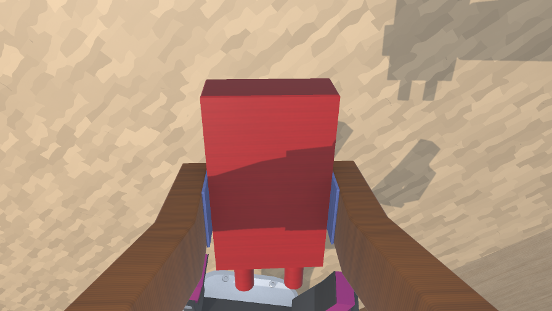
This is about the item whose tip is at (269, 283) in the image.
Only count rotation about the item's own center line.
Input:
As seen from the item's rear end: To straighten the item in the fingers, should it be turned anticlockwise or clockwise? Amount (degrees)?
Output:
Clockwise, 1 deg
